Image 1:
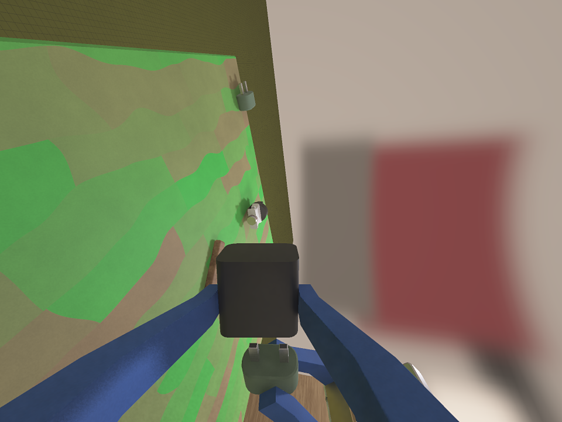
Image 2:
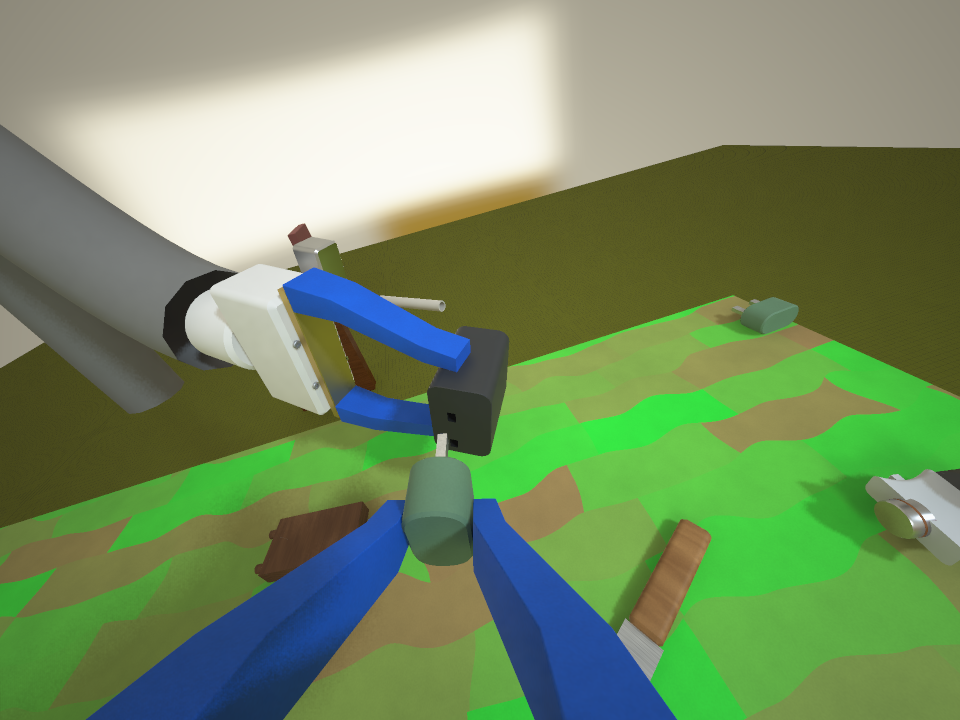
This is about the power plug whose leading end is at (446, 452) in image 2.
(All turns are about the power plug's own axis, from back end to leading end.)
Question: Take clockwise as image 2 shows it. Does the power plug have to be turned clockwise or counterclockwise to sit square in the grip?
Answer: Clockwise

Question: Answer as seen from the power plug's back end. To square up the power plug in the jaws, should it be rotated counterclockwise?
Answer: No

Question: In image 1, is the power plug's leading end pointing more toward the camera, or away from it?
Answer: Toward

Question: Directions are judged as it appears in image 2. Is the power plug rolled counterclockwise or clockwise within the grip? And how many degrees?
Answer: 4° counterclockwise
